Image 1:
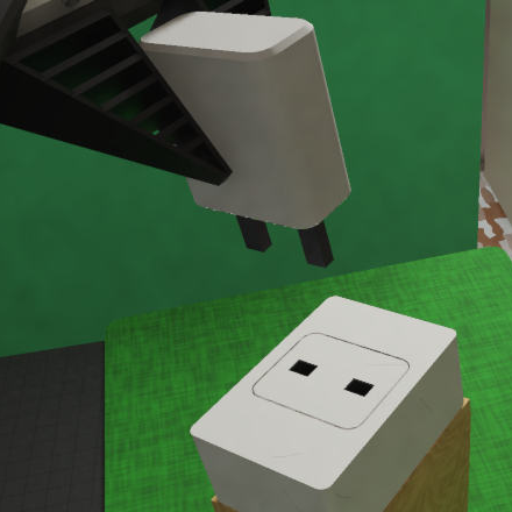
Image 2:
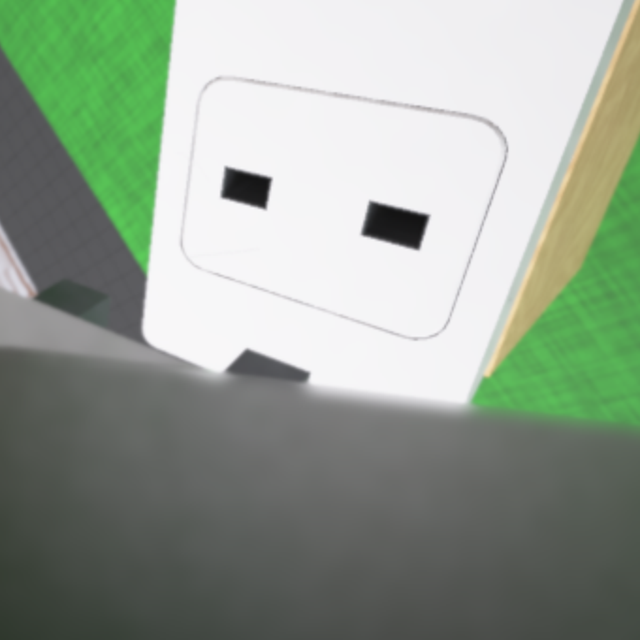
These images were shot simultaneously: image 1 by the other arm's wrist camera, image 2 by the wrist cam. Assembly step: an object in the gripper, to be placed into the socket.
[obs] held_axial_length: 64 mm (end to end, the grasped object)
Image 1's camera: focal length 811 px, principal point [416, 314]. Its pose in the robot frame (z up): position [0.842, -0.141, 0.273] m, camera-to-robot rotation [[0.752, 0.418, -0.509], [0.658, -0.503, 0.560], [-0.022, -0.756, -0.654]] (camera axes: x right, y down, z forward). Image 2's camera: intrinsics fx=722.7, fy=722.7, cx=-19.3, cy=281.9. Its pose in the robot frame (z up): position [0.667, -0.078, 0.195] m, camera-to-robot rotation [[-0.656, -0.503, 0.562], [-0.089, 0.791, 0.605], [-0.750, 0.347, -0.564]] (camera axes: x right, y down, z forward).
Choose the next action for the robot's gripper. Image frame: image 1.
Swing the object's rear end 2.2° right, pivoting on its tip. Move the object 3.0 mm right. Then push it straight in.
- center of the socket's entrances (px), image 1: [330, 377]
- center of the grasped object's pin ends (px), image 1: [289, 255]
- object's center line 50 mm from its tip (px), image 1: [238, 86]
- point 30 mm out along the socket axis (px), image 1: [312, 301]
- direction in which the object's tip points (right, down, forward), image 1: [0.15, 0.76, 0.63]
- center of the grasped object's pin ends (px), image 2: [174, 334]
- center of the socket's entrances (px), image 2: [315, 205]
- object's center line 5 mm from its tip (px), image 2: [150, 353]
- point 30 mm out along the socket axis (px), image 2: [223, 282]
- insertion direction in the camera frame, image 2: [0.67, -0.38, 0.63]
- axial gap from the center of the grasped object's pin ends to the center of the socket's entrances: 46.8 mm
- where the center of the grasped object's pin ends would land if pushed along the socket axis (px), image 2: [334, 197]
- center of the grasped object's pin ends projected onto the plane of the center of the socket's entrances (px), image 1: [321, 379]
